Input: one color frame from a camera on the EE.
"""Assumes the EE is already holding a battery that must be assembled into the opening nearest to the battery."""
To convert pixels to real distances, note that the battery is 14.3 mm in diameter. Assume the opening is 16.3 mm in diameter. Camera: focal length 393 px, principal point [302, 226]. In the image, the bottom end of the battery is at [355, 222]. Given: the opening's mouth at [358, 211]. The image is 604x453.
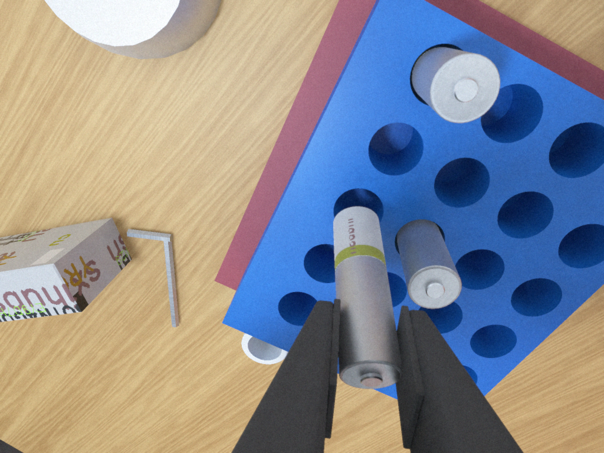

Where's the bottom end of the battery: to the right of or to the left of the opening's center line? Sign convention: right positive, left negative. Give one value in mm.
-0.9
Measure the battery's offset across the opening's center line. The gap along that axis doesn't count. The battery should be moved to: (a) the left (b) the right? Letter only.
b
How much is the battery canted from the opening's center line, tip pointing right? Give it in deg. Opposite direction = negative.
-3
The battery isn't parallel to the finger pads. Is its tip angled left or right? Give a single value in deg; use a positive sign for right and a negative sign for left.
-5
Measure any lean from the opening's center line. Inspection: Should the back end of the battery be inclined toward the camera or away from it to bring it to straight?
The back end should be inclined 18° toward the camera.
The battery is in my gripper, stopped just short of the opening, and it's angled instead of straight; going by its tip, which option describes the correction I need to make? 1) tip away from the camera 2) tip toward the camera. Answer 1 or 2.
1
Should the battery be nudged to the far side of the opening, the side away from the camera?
No
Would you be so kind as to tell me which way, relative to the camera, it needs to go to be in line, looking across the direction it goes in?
Toward the camera
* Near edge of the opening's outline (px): [357, 188]
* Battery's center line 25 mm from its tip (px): [362, 286]
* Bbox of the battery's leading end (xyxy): [333, 205, 378, 238]
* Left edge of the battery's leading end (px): [333, 223]
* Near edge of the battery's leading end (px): [355, 205]
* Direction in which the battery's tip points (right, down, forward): [0.03, -0.70, 0.71]
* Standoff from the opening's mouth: 5.6 mm
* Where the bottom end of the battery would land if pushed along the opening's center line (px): [355, 215]
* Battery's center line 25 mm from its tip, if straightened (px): [356, 264]
